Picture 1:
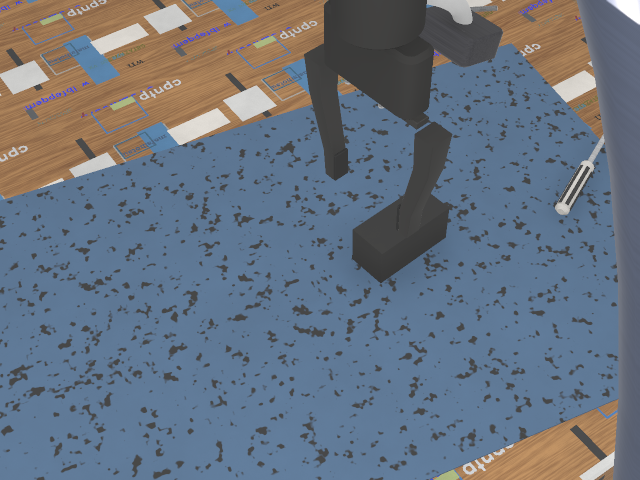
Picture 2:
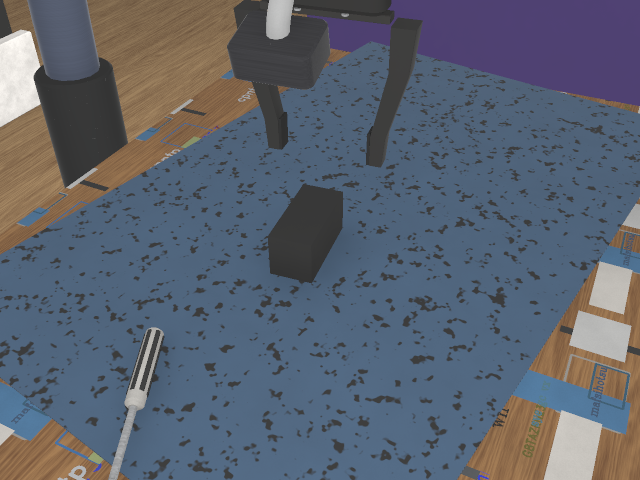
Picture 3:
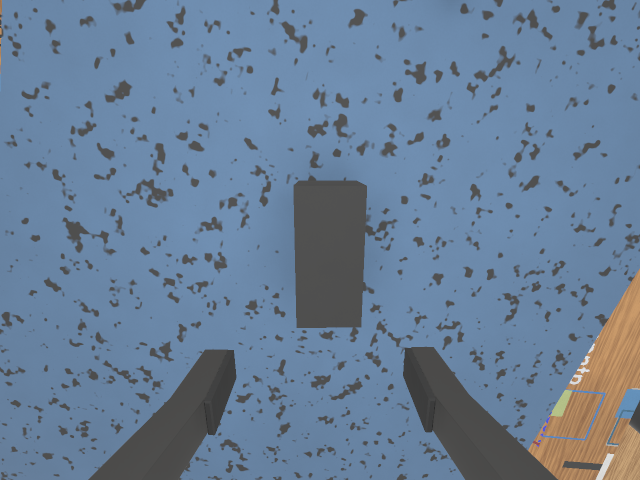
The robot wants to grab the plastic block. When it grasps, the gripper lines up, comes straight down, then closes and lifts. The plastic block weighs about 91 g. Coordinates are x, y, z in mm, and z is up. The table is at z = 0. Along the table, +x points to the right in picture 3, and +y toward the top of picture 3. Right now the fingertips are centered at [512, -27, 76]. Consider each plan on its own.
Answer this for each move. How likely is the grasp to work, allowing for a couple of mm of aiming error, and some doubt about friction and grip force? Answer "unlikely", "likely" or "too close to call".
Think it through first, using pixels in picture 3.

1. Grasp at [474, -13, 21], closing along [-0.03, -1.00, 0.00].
Open fingertips: [255, 332] and [251, 220]
Their height above the table: 21 mm
Way in: clear.
Between the pads: nothing. They close 18 mm to the side of it.
Answer: unlikely

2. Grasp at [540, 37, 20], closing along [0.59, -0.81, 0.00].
Open fingertips: [335, 135] and [406, 240]
Their height above the table: 20 mm
Way in: clear.
The fingers overlap it by 18 mm from their tips.
They only catch its edge, so the first finger pushes it aside.
Answer: unlikely

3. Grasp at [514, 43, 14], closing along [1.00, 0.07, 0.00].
Open fingertips: [260, 184] and [384, 175]
Their height above the table: 14 mm
Way in: clear.
The fingers overlap it by 24 mm from their tips.
Width at the pads: 35 mm
Once gripped, the pads press on it head-on.
Weight: about 91 g
Center of mass: [328, 250], 37 mm horizontally from the middle of where it's gripped
The pads can hold that.
Answer: likely
